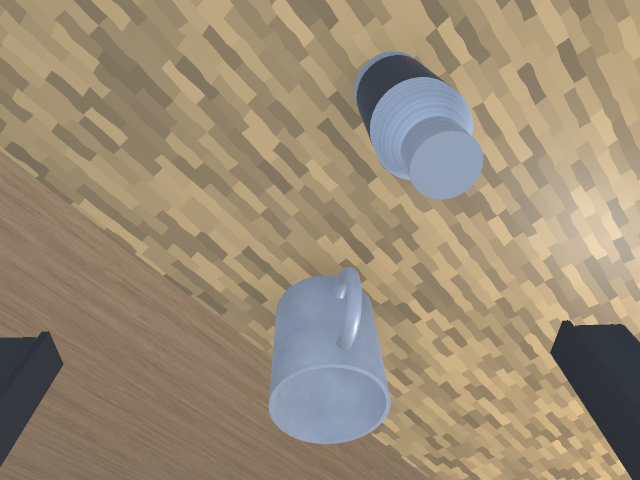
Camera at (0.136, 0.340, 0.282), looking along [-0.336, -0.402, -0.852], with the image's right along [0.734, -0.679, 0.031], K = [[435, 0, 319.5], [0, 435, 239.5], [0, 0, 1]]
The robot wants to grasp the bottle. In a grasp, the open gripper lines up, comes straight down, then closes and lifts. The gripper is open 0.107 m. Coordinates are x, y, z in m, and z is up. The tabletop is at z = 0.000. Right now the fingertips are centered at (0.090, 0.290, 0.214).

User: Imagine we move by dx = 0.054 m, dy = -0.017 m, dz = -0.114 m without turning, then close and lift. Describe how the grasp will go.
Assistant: A finger catches its edge, and pushes it aside.
